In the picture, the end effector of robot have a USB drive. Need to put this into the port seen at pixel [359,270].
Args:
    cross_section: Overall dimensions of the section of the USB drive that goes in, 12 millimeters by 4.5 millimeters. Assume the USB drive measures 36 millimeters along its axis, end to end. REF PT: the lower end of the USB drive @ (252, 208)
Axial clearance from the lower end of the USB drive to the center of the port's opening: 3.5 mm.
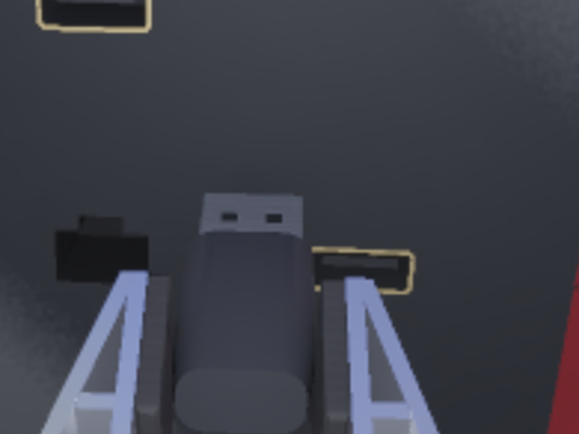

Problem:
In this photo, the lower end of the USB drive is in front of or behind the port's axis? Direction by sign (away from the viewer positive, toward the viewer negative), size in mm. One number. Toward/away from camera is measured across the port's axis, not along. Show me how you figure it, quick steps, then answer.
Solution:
Tip at (252, 208), port at (359, 270)
Gap along the axis ≈ 3.5 mm
Pushed straight in, it lands at (254, 198)
Its miss has a component of 68.8 px toward the viewer
Scale that way ≈ 7.24 px/mm
Offset = 68.8 / 7.24 = 9.5 mm
=> -9.5
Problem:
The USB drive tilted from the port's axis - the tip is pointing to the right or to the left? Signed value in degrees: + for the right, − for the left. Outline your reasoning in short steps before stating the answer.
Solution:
Tip at (252, 208)
30 mm back along its center line: (243, 362)
If it were straight, that would be at (235, 324)
The difference has a component of 8.2 px to the right
At about 9.83 px/mm, that's 8.2 / 9.83 = 0.8 mm
Its rear end leans asin(0.8 / 30) = 2° that way, so its tip points to the left
=> -2
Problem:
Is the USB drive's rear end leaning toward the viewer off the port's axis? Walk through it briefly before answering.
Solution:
If it were straight, the USB drive would be seen about 23° from end-on
It's seen about 32° from end-on
Its rear end leans 32 - 23 = 9° away from the viewer, so its tip points toward the viewer
=> No
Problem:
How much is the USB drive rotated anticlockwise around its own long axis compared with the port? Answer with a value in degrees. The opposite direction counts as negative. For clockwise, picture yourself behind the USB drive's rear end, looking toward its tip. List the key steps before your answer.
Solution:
Across its tip, its midline runs from (204, 207) to (301, 210)
Matched to the port, that would run from (204, 207) to (301, 210)
So it's rolled about 0°
=> 0
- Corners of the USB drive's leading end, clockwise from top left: (204, 191), (302, 194), (300, 226), (204, 222)
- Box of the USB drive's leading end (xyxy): [204, 191, 302, 226]
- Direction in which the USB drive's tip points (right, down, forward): [0.07, -0.61, 0.79]
